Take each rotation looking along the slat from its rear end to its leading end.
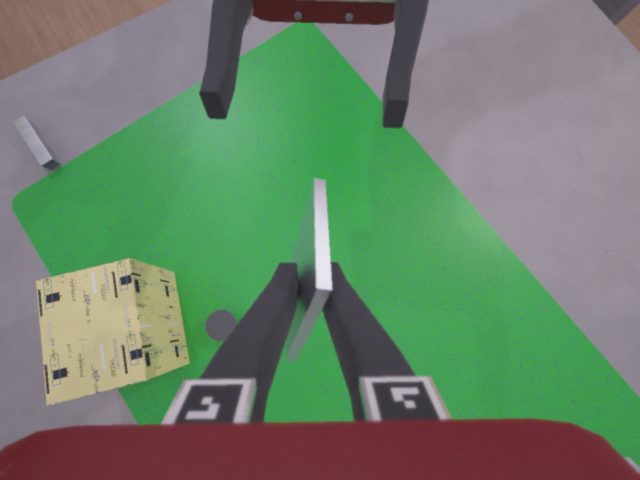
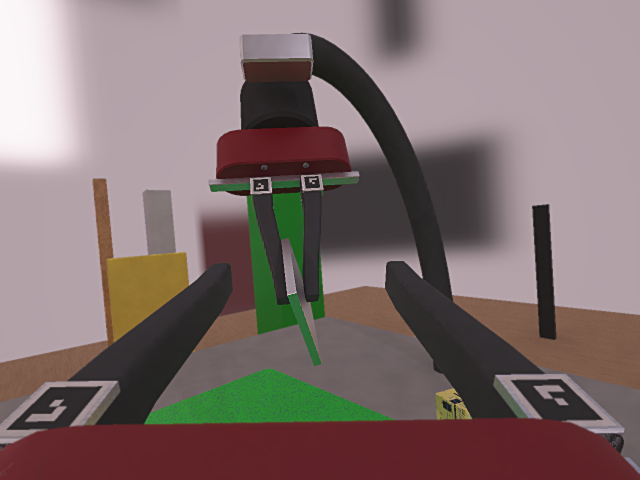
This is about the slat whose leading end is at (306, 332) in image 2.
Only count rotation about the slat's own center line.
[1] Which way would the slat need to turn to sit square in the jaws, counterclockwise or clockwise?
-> Counterclockwise
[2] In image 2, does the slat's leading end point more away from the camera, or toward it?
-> Toward
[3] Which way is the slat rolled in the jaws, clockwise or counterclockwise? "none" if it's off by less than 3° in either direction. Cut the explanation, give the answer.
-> Clockwise
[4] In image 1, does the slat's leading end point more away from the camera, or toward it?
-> Away
